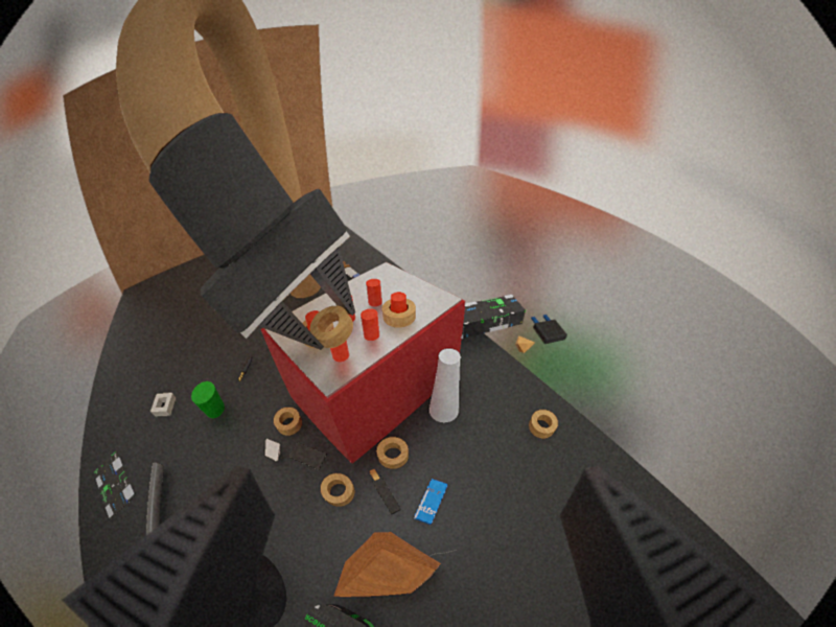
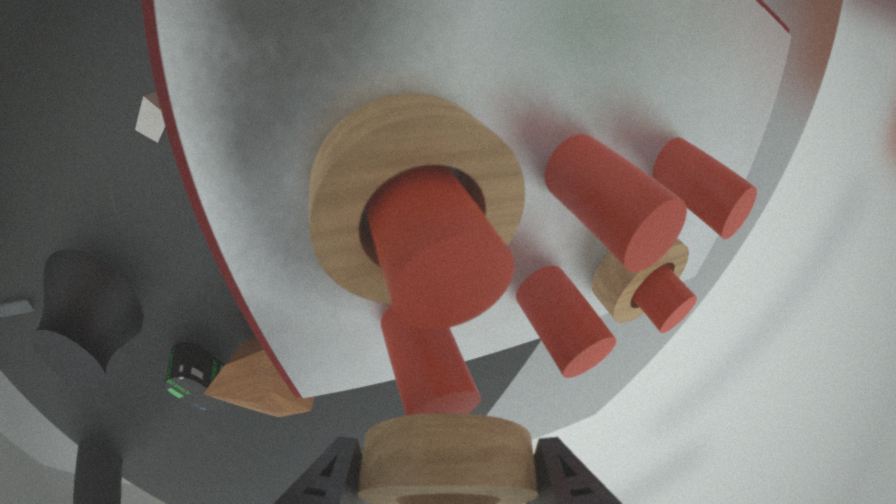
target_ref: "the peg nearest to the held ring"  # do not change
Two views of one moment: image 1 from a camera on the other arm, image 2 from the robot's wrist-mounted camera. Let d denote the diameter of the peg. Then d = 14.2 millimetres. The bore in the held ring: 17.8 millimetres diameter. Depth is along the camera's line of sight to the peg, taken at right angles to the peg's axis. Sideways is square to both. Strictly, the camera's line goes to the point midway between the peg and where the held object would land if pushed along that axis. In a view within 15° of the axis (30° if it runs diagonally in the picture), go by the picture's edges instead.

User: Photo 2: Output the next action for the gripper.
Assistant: Swing the held ring's tail end 19 degrees to the right and 5 degrees away from the viewer, pivoting on its leading end. Move the held ring 0.002 m to the right and 0.002 m toward the viewer. Then slide it straight on.
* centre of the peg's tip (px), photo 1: [335, 334]
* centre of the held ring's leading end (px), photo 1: [334, 330]
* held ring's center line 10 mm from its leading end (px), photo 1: [328, 323]
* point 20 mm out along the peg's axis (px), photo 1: [331, 313]
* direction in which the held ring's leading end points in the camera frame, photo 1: [0.25, 0.60, 0.76]
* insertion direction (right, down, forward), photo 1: [0.00, 0.78, 0.62]
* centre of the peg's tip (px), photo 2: [445, 410]
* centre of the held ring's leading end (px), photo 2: [448, 444]
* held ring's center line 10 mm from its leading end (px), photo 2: [448, 496]
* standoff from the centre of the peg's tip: 0.006 m
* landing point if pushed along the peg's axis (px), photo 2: [437, 417]
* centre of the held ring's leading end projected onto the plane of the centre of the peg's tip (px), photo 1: [336, 336]

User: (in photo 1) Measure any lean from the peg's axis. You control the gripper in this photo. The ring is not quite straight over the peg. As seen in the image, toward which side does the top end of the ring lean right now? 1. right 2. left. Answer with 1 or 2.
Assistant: 2

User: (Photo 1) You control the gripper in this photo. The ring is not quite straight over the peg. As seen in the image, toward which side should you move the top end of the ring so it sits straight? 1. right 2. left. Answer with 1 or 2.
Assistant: 1
